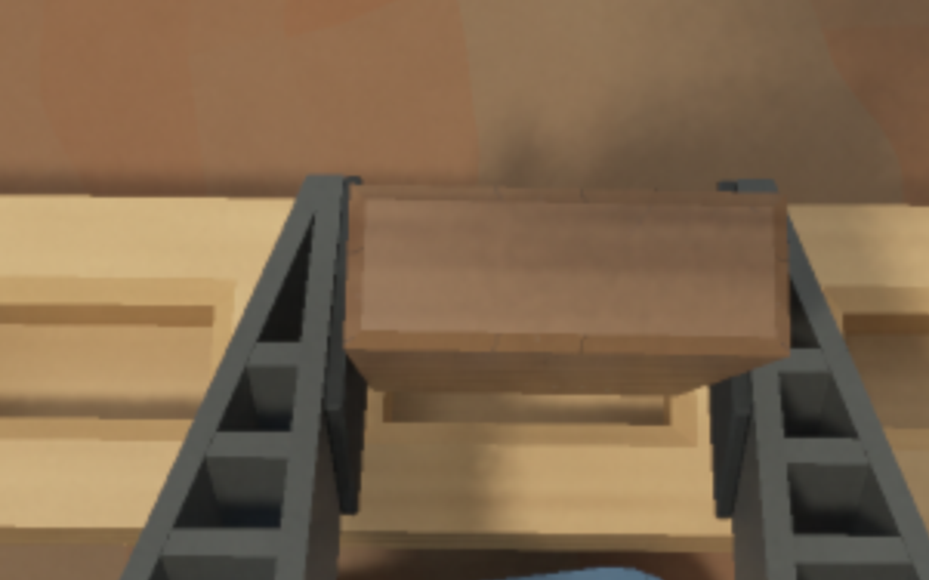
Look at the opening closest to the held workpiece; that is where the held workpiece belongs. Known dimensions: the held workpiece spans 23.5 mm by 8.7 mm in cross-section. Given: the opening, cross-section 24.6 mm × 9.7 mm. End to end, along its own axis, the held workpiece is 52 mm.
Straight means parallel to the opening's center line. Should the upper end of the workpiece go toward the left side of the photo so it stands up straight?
Yes
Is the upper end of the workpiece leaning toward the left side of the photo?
No
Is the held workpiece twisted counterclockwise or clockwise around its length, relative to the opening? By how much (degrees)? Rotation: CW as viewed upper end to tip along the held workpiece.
0°
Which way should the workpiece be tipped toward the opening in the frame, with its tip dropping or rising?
dropping
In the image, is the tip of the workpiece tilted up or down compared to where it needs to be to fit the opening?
up
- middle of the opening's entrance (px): (527, 362)
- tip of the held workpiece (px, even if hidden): (526, 338)
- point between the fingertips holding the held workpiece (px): (539, 238)
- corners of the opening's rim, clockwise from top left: (385, 303), (671, 306), (673, 422), (380, 419)
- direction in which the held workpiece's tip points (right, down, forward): [-0.05, 0.26, 0.96]
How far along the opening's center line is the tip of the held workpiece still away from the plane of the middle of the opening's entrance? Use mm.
Unclear from nearly end-on: roughly 4 to 21 mm. A look from the side would settle it.
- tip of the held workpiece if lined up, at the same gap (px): (527, 338)
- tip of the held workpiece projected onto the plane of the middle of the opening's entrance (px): (526, 362)
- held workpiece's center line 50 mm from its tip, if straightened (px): (522, 190)
